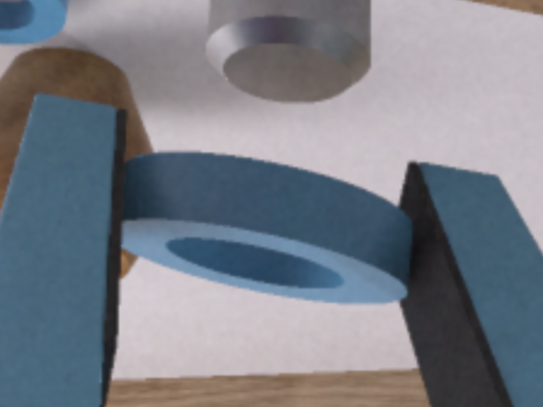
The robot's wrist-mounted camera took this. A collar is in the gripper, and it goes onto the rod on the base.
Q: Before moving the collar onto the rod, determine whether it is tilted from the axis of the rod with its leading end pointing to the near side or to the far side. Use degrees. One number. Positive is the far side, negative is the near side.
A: -9
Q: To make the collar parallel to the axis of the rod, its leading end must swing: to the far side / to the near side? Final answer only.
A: Far side
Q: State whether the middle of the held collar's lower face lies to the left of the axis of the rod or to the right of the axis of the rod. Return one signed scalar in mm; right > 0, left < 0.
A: -2
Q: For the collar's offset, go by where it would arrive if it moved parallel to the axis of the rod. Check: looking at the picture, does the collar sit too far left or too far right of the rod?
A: Too far left
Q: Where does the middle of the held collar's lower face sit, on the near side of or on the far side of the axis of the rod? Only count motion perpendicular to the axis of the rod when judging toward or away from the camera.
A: Far side
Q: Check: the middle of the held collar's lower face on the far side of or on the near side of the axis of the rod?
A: Far side
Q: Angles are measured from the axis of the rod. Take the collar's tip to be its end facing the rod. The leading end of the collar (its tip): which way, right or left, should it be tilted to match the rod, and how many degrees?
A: Left, 5°
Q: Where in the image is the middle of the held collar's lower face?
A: (263, 197)
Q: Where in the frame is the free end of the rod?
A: (286, 74)
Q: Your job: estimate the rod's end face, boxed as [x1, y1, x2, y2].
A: [223, 43, 351, 103]
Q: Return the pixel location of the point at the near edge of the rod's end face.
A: (288, 43)
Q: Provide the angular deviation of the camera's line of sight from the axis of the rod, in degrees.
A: 63°
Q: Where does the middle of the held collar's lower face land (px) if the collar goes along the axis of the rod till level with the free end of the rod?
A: (269, 85)
